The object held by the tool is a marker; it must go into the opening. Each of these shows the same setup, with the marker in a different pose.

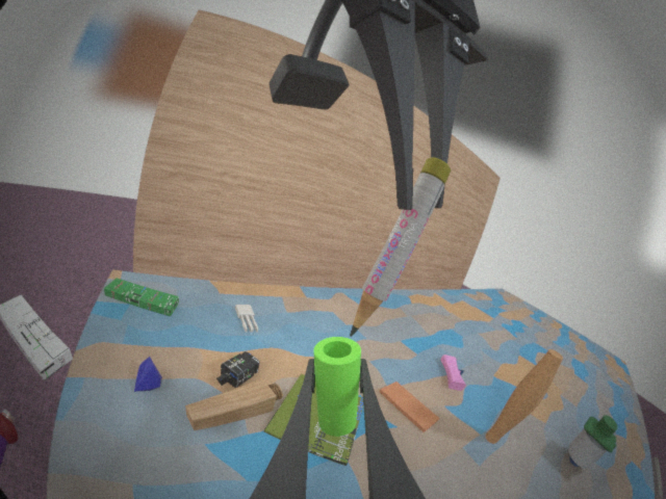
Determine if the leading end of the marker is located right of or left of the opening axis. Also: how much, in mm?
Right, 6.1 mm

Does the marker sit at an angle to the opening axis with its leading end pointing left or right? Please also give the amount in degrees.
Left, 26°

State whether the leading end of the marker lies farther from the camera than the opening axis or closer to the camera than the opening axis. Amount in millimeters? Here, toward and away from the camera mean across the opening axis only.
Farther, 9.0 mm
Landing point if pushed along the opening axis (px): (350, 338)
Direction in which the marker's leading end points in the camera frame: [-0.45, 0.89, 0.10]

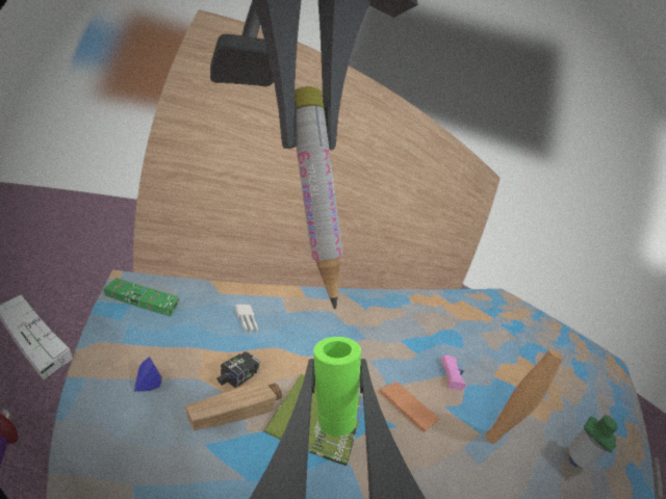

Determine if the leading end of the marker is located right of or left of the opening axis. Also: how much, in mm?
Left, 0.9 mm

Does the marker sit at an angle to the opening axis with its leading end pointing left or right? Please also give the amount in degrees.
Right, 7°

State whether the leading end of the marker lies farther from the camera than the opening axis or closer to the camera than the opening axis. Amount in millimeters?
Farther, 3.8 mm
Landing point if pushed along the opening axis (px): (335, 344)
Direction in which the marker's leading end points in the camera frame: [0.13, 0.97, 0.21]

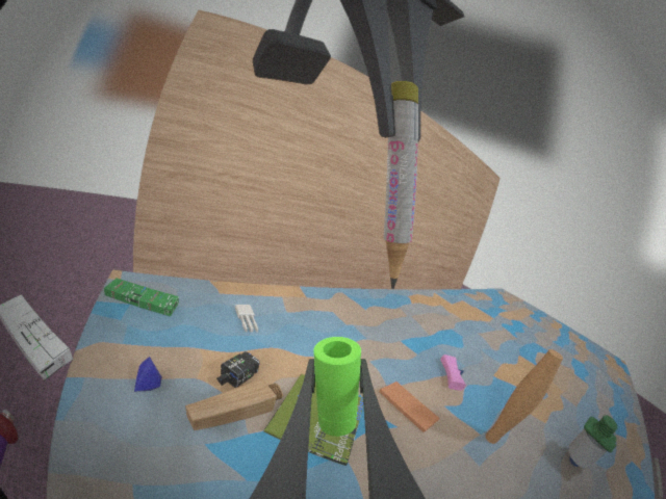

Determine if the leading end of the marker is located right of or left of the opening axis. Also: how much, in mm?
Right, 24.3 mm

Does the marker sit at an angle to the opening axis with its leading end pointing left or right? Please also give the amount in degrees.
Left, 2°

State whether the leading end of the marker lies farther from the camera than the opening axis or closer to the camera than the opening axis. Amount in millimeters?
Farther, 16.9 mm
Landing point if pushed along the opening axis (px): (388, 332)
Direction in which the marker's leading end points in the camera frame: [-0.02, 0.96, 0.28]

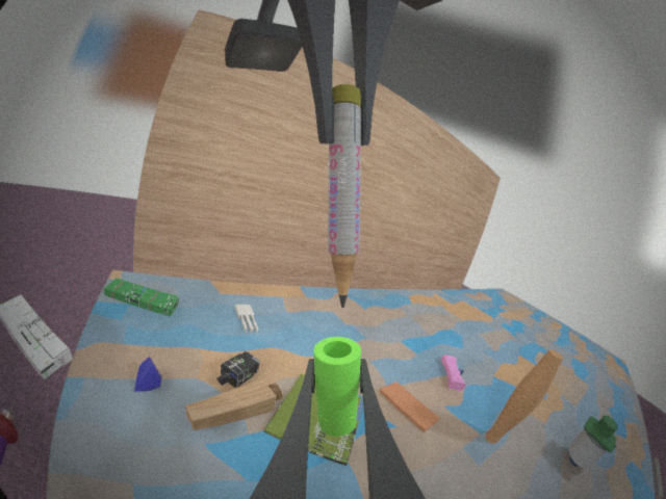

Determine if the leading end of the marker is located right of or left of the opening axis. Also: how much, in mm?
Right, 2.3 mm

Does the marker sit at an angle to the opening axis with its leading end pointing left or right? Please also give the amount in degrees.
0°

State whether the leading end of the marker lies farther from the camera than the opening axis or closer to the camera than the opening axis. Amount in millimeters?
Farther, 1.5 mm
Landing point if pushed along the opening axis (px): (342, 347)
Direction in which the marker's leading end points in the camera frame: [-0.01, 0.99, 0.15]

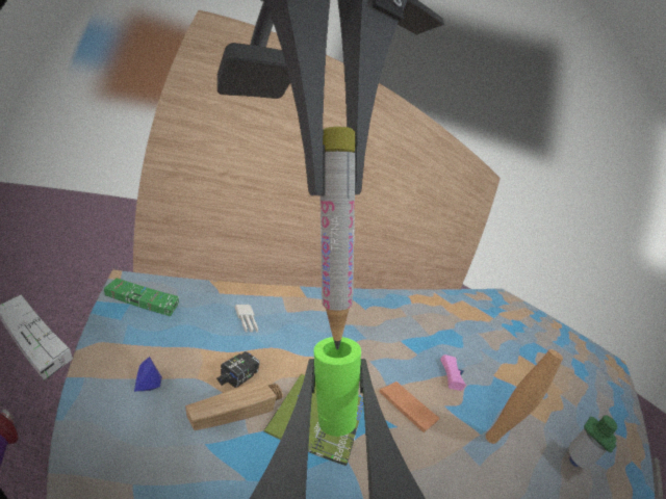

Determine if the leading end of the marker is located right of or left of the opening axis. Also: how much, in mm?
0.0 mm

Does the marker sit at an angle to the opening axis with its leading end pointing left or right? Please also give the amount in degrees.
0°

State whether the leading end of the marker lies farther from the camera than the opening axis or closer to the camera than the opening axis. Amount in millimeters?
0.0 mm
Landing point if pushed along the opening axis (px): (337, 349)
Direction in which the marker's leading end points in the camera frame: [0.00, 0.97, 0.25]

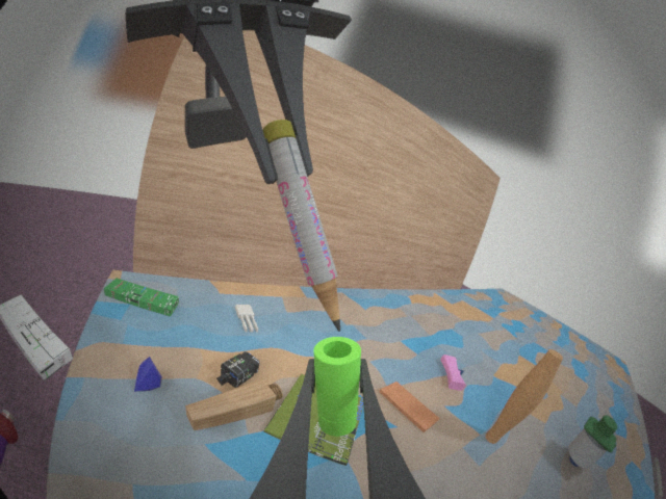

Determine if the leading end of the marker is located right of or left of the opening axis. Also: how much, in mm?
Right, 1.0 mm

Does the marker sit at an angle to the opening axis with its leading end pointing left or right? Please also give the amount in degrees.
Right, 17°

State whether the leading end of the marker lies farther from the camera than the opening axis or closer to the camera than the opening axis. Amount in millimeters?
Closer, 1.4 mm
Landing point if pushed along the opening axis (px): (339, 351)
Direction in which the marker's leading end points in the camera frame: [0.29, 0.95, 0.08]
